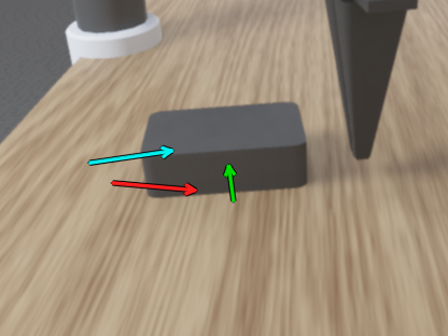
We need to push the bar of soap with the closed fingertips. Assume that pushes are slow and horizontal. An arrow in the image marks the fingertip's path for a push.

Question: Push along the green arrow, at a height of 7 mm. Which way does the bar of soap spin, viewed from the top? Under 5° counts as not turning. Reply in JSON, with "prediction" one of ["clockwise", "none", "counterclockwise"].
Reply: {"prediction": "none"}
